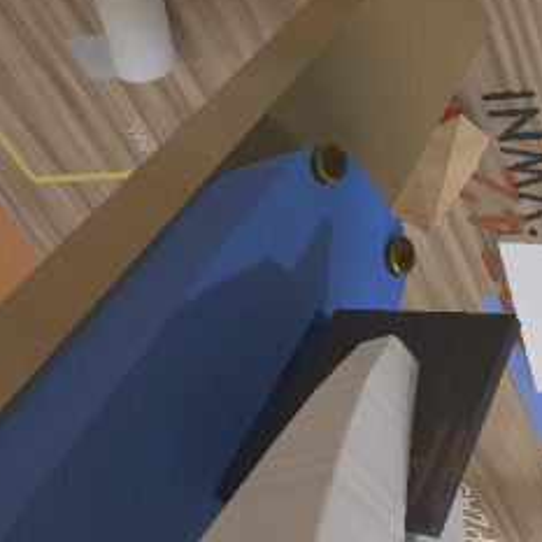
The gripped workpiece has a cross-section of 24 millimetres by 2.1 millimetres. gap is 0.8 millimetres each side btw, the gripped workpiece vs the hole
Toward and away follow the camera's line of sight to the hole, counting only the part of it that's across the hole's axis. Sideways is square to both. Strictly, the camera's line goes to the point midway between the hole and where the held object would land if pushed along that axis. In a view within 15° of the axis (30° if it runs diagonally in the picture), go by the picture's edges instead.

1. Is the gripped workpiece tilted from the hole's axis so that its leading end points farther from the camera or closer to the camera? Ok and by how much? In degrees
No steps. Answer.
farther, 2°

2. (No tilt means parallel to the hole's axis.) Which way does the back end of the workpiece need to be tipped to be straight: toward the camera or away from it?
The back end needs to be tipped away from the camera.

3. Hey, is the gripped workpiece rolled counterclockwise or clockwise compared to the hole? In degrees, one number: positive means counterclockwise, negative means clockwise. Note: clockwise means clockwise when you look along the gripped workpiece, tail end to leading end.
2

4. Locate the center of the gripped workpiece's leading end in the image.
(288, 393)

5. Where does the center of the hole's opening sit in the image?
(280, 397)

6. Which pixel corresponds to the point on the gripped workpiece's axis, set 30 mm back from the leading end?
(468, 412)

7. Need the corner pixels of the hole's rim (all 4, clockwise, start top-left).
(319, 306), (332, 322), (231, 510), (212, 494)

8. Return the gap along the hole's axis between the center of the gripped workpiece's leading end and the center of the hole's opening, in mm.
1.9 mm

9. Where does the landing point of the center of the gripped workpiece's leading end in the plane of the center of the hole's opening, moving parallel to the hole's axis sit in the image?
(278, 395)
